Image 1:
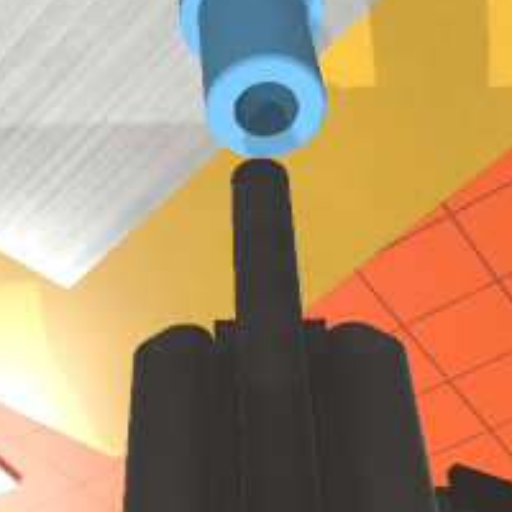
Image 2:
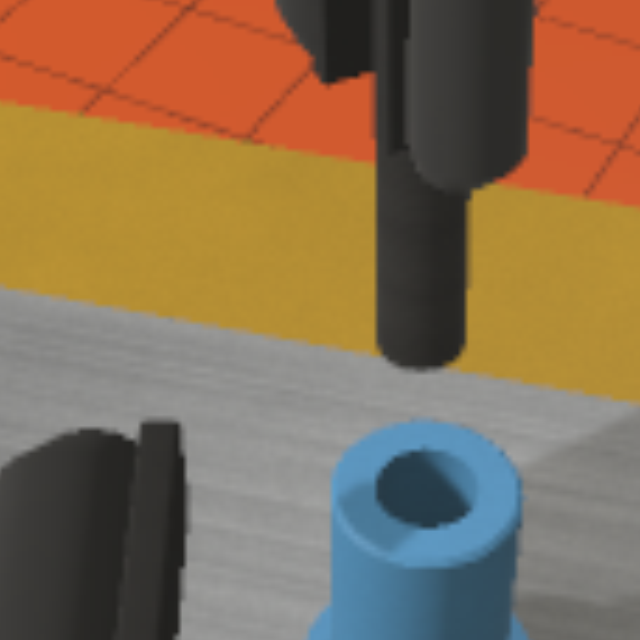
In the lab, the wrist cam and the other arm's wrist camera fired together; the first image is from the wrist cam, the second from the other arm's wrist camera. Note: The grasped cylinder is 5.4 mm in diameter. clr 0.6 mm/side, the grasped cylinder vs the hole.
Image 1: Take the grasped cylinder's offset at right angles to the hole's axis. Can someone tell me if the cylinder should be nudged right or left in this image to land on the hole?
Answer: It should be nudged right.

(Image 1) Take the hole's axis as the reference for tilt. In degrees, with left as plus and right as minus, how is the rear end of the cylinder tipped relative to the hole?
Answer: +3°
